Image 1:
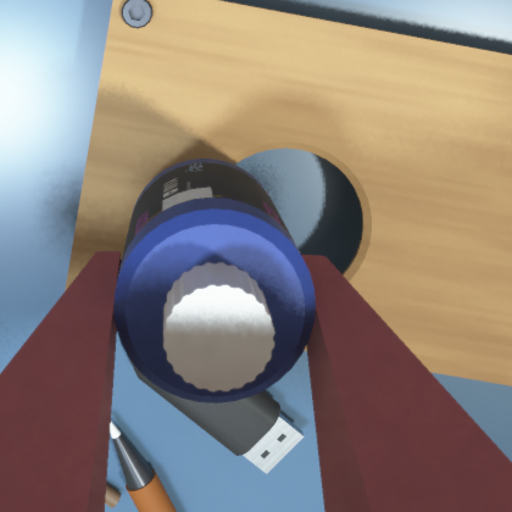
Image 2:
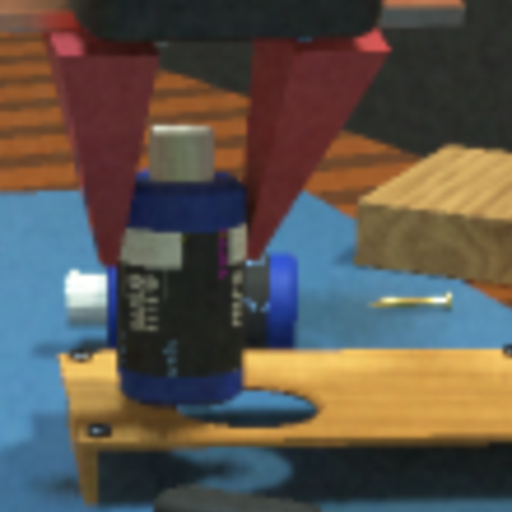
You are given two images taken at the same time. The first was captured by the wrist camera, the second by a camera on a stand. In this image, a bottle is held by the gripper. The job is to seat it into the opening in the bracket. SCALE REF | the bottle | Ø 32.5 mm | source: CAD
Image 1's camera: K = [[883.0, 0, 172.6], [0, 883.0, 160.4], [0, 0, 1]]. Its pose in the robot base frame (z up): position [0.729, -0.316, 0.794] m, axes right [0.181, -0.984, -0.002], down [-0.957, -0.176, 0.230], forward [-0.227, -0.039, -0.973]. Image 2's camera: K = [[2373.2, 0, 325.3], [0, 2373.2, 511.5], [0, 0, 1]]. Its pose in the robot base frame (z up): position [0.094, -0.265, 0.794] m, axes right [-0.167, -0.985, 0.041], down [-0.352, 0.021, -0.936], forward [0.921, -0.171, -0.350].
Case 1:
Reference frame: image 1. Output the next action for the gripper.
Tilt the bottle's rear end 4° away from the viewer, pivoting on its leading end. Move the bottle 17.2 mm to the right and 5.3 mm away from the viewer. Then slide it straight in.
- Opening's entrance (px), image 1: [283, 228]
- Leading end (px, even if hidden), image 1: [203, 229]
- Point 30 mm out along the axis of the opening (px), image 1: [301, 276]
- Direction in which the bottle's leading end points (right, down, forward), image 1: [0.00, -0.16, 0.99]
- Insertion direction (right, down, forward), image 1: [0.00, -0.23, 0.97]
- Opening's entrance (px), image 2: [248, 403]
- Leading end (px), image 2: [181, 394]
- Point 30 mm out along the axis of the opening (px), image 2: [251, 291]
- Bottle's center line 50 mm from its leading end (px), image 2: [180, 200]
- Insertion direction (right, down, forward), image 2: [-0.04, 0.94, 0.35]
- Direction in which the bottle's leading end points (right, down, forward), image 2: [-0.02, 0.96, 0.28]
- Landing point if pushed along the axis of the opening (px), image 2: [180, 407]
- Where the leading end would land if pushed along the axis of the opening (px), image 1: [203, 224]
